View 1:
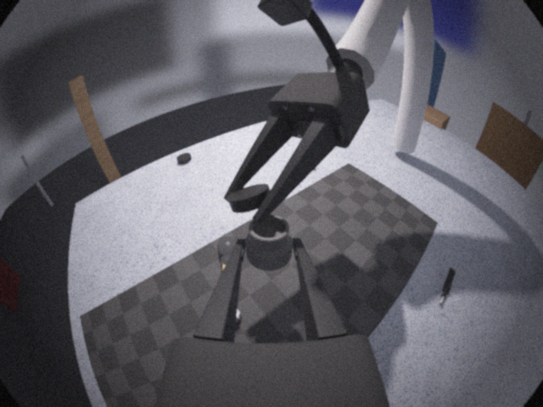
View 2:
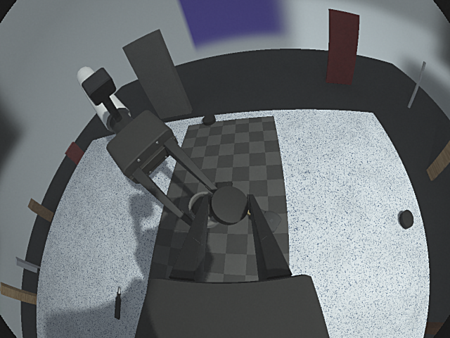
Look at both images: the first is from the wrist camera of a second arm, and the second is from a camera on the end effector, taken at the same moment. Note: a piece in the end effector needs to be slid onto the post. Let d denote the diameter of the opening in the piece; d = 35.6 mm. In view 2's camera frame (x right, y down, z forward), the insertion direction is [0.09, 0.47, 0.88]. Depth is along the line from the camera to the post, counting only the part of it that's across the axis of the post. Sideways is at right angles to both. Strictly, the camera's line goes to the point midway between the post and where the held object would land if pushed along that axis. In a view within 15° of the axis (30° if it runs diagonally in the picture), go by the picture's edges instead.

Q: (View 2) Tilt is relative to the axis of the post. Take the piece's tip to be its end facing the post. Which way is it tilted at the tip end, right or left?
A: left

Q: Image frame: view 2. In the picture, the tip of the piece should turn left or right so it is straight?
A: right

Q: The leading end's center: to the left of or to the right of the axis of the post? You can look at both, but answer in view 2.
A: right

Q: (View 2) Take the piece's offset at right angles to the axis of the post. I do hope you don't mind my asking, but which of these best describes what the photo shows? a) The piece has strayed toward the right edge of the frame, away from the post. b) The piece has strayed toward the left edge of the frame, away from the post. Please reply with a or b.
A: a

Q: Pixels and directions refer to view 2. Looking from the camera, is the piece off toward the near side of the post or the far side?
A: Near side

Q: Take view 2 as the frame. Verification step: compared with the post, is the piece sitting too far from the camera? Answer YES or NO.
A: NO

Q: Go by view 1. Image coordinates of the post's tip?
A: x=268, y=226

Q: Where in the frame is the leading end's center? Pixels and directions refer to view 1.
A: x=251, y=203

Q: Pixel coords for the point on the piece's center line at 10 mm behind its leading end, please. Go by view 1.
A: x=248, y=193

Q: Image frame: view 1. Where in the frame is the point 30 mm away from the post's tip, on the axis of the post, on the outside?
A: x=268, y=195

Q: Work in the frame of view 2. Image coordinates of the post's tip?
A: x=202, y=205

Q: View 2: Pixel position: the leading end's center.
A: x=227, y=207

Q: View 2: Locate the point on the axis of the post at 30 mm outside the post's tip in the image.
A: x=196, y=196

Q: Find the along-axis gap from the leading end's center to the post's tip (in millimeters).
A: 7 mm

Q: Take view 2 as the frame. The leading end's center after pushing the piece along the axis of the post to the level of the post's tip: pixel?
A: x=227, y=208

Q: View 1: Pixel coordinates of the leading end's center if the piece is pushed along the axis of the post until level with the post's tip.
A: x=252, y=209

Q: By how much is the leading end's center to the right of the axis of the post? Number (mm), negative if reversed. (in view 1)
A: -14

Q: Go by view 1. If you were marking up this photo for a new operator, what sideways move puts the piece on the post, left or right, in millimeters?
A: Right, 14 mm
